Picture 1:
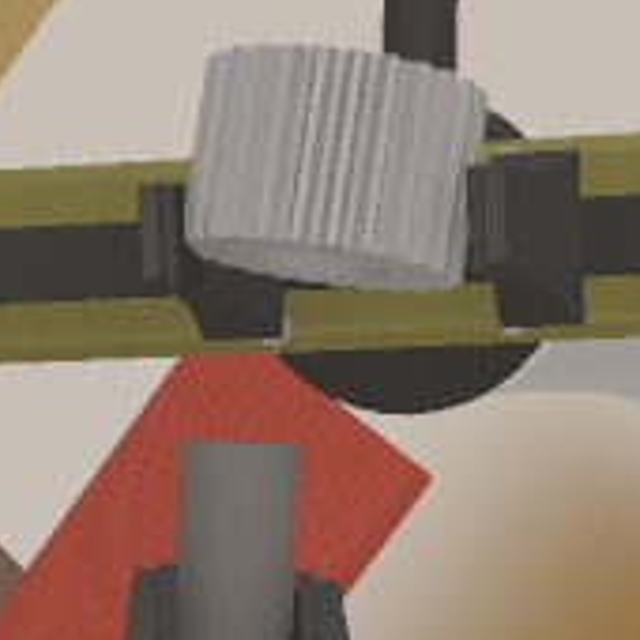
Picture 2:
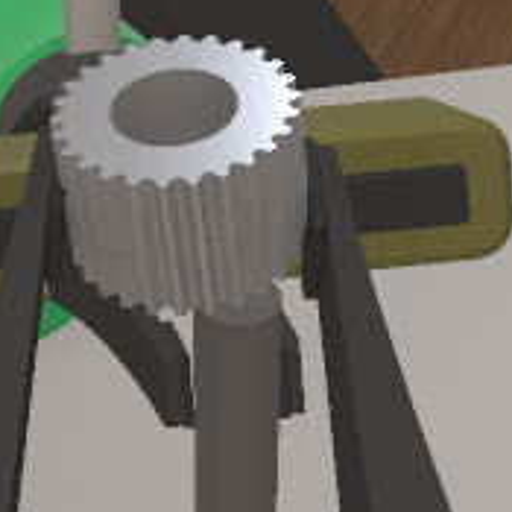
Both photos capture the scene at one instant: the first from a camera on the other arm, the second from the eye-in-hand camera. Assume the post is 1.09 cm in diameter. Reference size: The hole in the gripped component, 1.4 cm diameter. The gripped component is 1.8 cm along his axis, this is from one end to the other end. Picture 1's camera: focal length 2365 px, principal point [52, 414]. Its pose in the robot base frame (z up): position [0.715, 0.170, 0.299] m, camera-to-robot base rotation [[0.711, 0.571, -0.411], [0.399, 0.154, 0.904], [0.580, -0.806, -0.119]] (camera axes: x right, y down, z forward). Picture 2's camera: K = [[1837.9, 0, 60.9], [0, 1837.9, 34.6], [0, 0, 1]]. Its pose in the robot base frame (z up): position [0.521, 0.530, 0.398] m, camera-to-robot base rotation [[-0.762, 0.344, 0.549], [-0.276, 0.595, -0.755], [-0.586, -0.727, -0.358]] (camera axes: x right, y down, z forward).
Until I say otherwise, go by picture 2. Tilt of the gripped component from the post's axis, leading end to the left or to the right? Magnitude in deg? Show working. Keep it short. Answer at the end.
Leading end at [191, 233]
10 mm back along its center line: [181, 164]
If it were straight, that would be at [190, 159]
The difference has a component of 8.8 px to the left
At about 9.07 px/mm, that's 8.8 / 9.07 = 1.0 mm
Its tail end leans asin(1.0 / 10) = 6° that way, so its leading end points to the right
Answer: 6 degrees right

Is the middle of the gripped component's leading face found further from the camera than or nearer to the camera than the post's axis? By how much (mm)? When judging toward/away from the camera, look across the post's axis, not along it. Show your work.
Picture 2: leading end at [191, 233], post at [237, 297]
Picture 1: leading end at [318, 264], post at [238, 442]
Let g be the gap along the axis, d the offset away from picture 2's camera, and s the offset to the right in picture 2
s ≈ -5.5 mm
In picture 2 it looks 7.0 mm out along the axis: 0.79 g + 0.61 d + 0.01 s = 7.0
In picture 1 it looks 17.4 mm out along the axis: 1.0 g - 0.01 d = 17.4
Solving: g = 17.3 mm, d = -10.8 mm
Answer: 10.8 mm nearer

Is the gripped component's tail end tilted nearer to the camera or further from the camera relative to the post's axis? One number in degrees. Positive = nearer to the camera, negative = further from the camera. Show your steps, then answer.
If it were straight, the gripped component would be seen about 54° from end-on
It's seen about 50° from end-on
Its tail end leans 54 - 50 = 4° nearer to the camera, so its leading end points further from the camera
Answer: 4
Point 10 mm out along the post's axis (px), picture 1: [243, 333]
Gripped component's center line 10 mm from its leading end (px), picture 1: [334, 162]
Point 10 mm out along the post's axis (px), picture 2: [238, 230]
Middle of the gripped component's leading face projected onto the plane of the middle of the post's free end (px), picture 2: [191, 353]
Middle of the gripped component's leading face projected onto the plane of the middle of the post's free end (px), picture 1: [311, 445]

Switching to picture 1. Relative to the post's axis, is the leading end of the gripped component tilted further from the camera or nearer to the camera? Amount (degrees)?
4 degrees nearer
